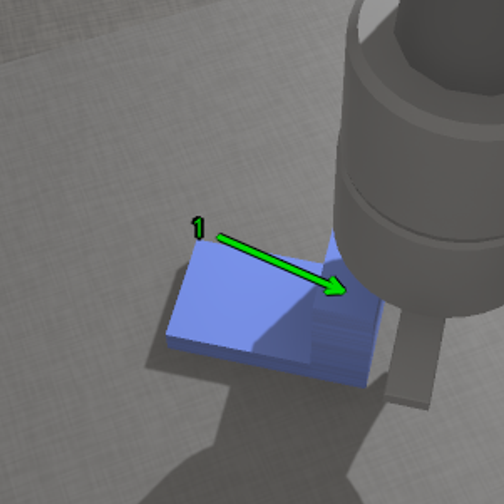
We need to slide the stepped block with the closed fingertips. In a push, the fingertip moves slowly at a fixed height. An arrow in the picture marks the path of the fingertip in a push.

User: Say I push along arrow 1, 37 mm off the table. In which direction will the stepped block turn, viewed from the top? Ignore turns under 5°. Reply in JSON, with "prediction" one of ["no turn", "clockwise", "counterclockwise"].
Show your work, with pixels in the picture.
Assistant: The push goes from (219, 237) to (342, 290).
In the picture, it goes mostly right.
The center of mass is at (316, 301). Projected to the push's height, it's at (317, 278).
The push's line passes through the center of mass.
Pushing right, through the center of mass, slides it with almost no turn.
Answer: {"prediction": "no turn"}
